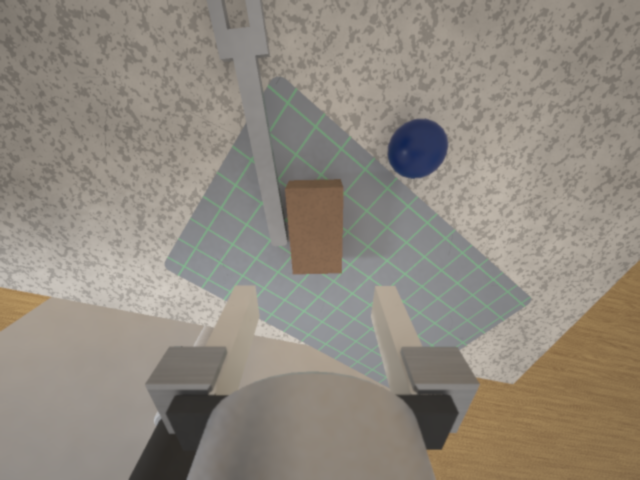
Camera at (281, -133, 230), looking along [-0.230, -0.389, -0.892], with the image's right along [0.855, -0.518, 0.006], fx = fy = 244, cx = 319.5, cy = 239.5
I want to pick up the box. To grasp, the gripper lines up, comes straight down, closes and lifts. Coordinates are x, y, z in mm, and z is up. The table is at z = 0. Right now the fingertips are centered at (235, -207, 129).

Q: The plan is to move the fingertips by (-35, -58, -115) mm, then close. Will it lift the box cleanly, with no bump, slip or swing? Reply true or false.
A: false

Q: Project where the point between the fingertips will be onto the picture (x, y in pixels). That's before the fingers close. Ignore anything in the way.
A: (316, 277)

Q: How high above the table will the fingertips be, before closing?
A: 14 mm
